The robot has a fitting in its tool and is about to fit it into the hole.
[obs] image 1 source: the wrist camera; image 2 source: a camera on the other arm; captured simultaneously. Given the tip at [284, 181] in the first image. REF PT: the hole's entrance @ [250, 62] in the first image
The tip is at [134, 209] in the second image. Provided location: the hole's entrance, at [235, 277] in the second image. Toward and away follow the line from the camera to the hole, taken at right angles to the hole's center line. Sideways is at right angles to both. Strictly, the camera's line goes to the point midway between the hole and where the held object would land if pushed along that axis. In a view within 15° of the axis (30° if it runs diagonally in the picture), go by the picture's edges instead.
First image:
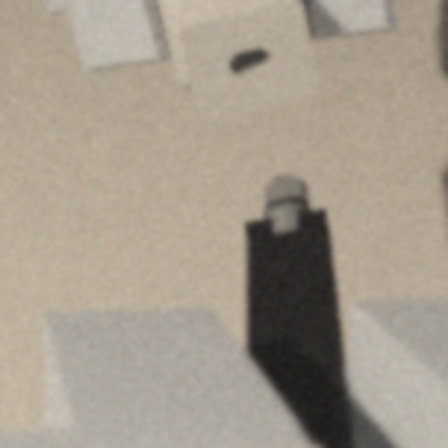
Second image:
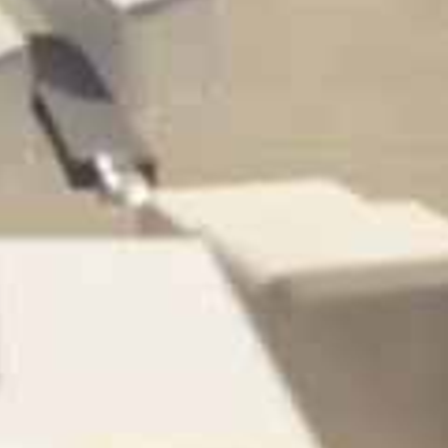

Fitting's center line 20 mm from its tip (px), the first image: [292, 288]
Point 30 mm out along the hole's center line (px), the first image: [299, 193]
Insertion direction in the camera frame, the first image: [0.04, -0.59, 0.81]
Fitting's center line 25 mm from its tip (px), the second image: [86, 126]
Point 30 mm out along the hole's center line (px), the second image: [106, 176]
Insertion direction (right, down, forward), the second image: [0.22, 0.24, -0.94]
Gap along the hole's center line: 24.7 mm
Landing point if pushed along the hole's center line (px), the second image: [245, 299]
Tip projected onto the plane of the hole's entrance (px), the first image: [246, 76]
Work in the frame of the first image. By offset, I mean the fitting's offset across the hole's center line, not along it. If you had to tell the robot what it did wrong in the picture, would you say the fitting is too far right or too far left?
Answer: I'd say it's too far left.
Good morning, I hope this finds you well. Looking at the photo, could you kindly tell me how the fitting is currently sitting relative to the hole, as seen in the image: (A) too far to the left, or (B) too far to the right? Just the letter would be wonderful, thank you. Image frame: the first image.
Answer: A
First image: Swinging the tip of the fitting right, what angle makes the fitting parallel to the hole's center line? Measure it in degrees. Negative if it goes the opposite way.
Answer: -7
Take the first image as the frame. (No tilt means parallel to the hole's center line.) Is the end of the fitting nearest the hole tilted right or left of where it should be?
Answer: right
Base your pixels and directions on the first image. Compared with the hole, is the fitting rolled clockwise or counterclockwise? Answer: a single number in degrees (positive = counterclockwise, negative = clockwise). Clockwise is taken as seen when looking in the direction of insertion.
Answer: +1
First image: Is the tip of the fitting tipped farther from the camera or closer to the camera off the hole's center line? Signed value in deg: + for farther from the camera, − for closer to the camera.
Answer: +6
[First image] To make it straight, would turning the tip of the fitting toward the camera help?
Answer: Yes
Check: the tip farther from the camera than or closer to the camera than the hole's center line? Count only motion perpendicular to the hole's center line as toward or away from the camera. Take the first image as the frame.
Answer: Farther
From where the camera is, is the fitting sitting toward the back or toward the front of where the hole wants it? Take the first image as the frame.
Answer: back
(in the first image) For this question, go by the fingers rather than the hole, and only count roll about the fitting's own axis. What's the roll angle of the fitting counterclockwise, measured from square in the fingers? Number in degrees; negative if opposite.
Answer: +18
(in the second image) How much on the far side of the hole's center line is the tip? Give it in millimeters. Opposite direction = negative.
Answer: +1.8
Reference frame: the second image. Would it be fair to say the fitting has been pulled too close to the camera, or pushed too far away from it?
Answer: pushed
